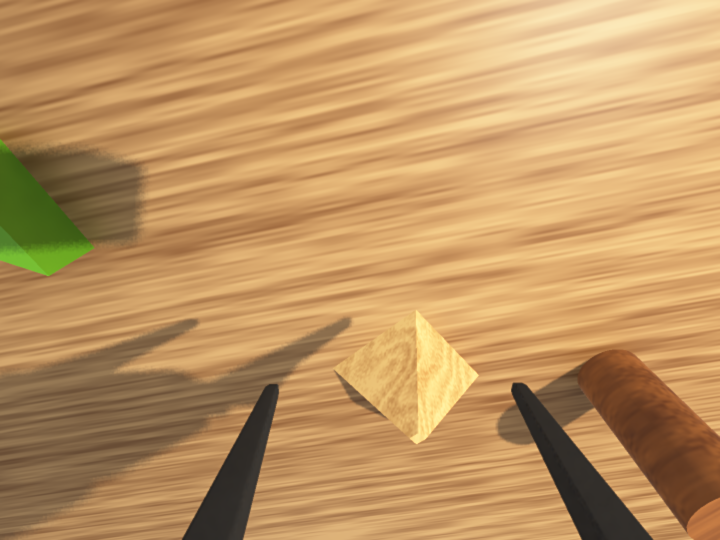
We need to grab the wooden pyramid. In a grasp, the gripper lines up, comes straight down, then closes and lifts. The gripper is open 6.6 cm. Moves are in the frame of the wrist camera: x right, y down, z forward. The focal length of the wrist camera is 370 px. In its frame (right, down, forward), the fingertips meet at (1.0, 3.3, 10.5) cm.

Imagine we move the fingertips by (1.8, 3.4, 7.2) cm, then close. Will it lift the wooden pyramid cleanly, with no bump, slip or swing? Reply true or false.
false

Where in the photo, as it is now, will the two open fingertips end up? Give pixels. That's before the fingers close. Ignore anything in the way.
(349, 411) and (487, 410)

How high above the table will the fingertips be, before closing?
2.9 cm

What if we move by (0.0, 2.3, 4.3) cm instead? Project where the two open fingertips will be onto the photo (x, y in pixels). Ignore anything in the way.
(302, 411) and (467, 410)

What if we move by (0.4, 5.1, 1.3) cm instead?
(299, 536) and (506, 535)

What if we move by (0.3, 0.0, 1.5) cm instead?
(297, 374) and (502, 372)

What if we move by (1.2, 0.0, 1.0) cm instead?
(324, 378) and (538, 377)
